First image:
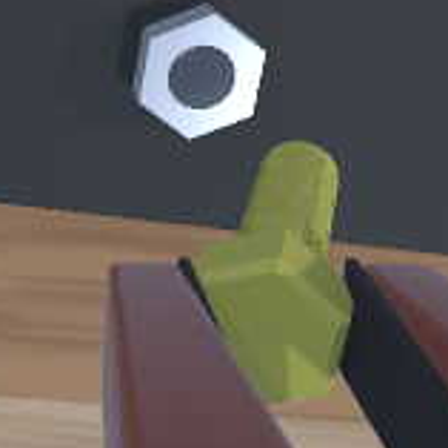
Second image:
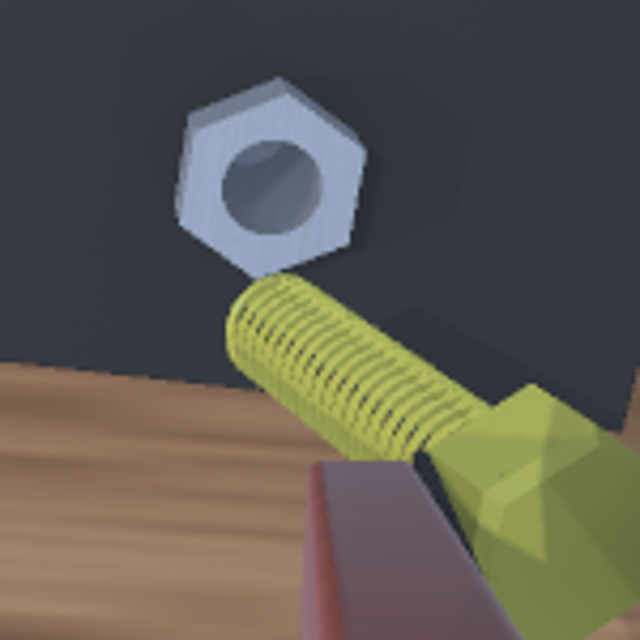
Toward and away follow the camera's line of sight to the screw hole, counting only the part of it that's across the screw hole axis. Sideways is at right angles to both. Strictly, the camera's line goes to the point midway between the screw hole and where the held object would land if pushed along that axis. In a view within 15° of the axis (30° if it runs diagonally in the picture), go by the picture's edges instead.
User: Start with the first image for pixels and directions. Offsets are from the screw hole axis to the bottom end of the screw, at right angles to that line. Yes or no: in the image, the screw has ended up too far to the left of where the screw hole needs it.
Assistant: No

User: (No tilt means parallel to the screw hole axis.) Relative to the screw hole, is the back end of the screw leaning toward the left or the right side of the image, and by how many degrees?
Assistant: Toward the left side, 21 degrees

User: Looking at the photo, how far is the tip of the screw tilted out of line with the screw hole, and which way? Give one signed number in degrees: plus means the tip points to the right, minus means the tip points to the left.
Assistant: 21°

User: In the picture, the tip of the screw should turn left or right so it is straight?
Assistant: left
